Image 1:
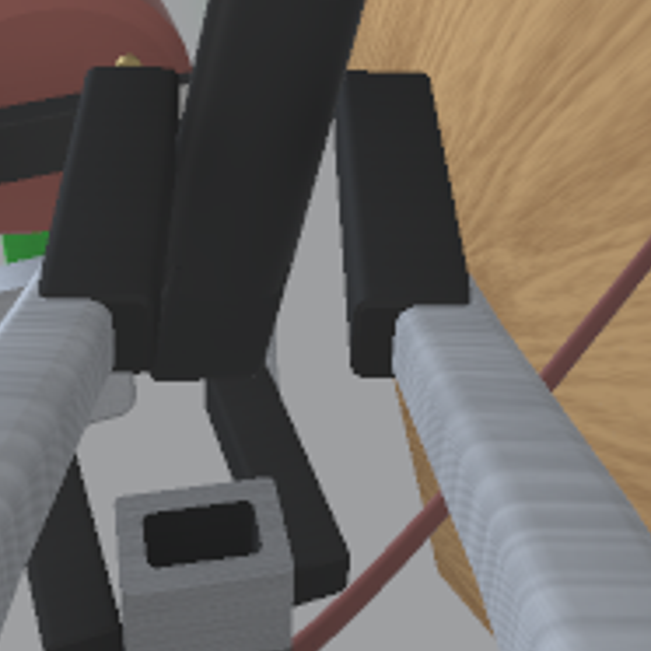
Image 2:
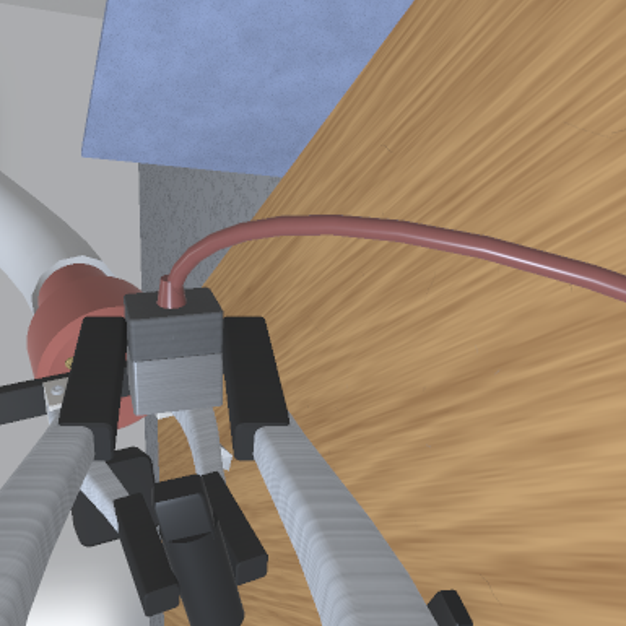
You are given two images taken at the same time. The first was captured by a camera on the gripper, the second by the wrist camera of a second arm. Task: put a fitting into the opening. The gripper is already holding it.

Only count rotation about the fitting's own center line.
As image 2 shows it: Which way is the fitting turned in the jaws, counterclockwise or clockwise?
Clockwise

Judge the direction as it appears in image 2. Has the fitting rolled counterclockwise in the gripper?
No
